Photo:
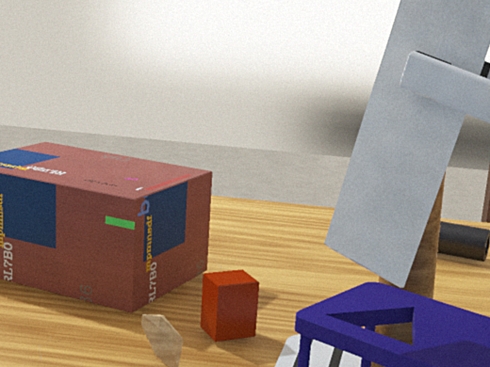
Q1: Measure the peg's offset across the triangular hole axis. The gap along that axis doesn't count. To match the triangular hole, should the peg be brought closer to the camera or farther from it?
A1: Farther
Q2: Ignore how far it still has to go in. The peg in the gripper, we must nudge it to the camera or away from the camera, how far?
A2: Away from the camera, 9 mm.
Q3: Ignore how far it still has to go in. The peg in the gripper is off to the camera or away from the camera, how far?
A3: To the camera, 9 mm.
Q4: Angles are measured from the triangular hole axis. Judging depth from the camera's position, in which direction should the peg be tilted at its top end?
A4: Away from the camera's position
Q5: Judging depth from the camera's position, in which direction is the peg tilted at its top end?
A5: Toward the camera's position
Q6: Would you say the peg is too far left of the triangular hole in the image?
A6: Yes
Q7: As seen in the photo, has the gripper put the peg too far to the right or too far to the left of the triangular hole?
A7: It has put it too far to the left.
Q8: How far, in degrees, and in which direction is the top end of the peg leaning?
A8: 11.3° to the right
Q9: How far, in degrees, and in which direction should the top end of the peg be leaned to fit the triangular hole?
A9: 11.3° to the left
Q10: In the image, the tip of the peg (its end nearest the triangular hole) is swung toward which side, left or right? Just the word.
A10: left
